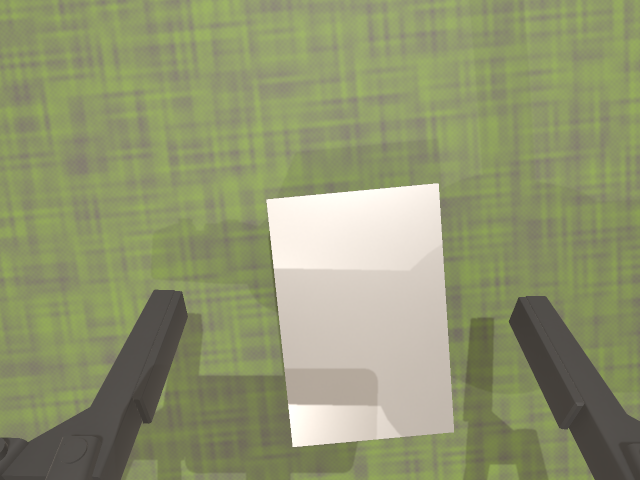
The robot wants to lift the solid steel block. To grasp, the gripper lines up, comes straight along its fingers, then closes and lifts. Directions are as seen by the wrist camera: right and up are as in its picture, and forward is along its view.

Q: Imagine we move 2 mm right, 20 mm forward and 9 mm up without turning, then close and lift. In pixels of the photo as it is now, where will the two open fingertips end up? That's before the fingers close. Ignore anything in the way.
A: (211, 267) and (491, 272)

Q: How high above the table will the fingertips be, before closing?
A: 8 mm

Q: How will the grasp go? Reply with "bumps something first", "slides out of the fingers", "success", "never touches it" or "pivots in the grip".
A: success

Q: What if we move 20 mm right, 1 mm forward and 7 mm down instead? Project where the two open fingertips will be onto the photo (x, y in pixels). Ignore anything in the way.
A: (257, 328) and (582, 333)

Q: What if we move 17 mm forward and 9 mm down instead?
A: (202, 324) and (488, 328)

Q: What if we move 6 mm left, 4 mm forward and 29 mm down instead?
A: (168, 400) and (485, 404)

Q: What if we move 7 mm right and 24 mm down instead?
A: (211, 387) and (537, 392)
